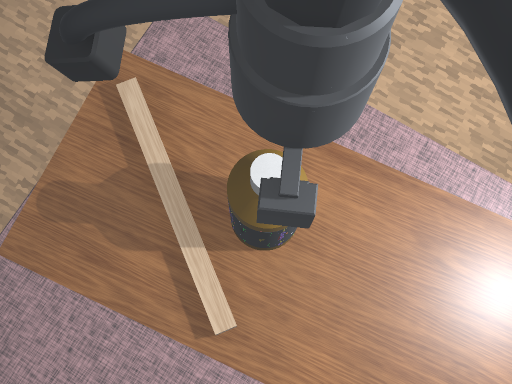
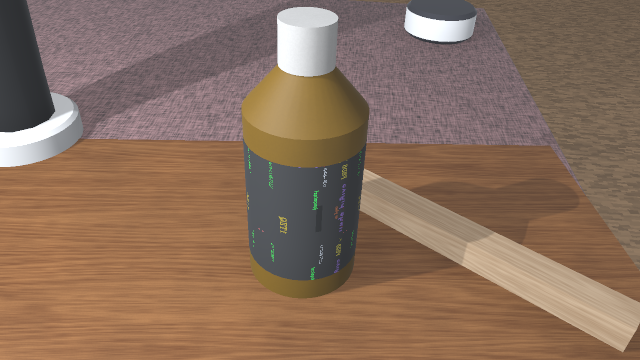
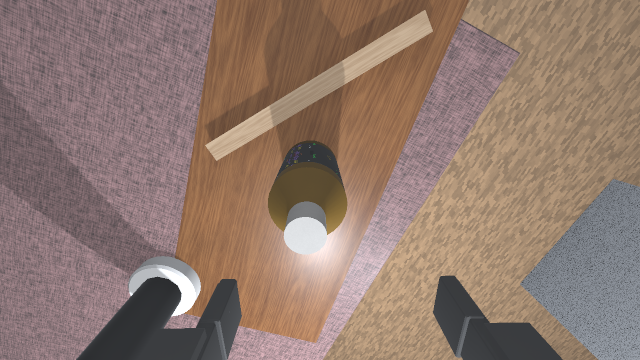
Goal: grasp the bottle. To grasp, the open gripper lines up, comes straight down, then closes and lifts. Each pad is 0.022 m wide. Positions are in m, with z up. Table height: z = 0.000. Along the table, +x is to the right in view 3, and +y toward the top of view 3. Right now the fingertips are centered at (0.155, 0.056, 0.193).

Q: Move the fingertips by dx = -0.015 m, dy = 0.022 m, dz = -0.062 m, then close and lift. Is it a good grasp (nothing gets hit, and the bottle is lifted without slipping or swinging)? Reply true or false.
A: true

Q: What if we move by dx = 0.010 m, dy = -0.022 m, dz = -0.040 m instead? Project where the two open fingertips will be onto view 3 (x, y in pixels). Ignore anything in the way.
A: (274, 278) and (419, 275)

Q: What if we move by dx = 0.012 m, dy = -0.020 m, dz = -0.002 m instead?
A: (265, 322) and (449, 319)

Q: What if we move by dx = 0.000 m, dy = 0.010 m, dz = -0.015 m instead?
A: (245, 262) and (426, 260)

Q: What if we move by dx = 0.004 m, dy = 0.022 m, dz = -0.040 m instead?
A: (260, 222) and (420, 220)

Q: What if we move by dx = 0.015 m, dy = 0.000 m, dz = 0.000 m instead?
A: (268, 297) and (463, 294)

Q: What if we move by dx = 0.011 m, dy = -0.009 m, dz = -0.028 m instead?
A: (270, 274) and (430, 272)

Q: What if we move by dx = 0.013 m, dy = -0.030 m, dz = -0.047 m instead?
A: (280, 280) and (418, 277)

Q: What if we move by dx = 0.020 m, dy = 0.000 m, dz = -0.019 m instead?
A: (282, 272) and (454, 270)
